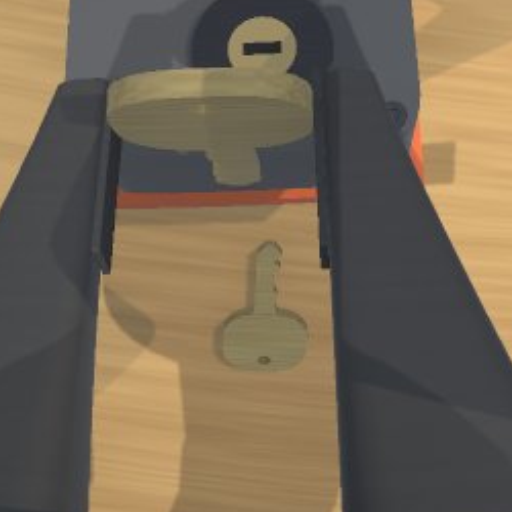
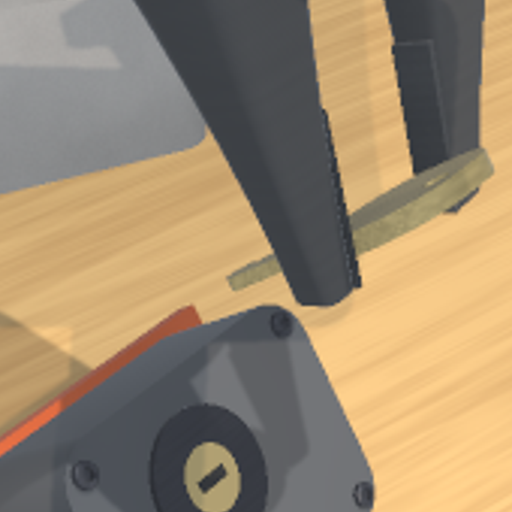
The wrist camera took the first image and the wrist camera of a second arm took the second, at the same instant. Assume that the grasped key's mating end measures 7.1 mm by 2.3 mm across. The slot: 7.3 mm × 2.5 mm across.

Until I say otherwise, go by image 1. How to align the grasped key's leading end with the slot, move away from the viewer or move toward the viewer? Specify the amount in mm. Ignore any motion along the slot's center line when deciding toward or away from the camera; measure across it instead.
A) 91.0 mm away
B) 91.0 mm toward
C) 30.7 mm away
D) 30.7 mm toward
C

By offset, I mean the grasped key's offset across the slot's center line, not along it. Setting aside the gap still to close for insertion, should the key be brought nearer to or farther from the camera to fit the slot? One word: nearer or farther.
farther

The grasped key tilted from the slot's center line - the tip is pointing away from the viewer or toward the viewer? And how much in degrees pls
Away, 3 degrees

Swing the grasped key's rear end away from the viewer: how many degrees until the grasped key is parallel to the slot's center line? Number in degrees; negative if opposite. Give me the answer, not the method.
3
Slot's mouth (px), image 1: x=262, y=48
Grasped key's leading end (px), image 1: x=239, y=178
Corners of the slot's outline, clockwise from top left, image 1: x=242, y=43, x=281, y=41, x=281, y=53, x=243, y=55
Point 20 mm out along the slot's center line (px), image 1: x=253, y=4
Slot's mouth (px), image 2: x=212, y=478
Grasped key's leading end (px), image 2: x=233, y=281
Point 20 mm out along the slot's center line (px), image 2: x=288, y=464
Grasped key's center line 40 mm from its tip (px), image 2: x=413, y=202
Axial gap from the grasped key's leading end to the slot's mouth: 24.8 mm
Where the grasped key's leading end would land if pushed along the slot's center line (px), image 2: x=140, y=314
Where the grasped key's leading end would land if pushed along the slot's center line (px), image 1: x=252, y=213
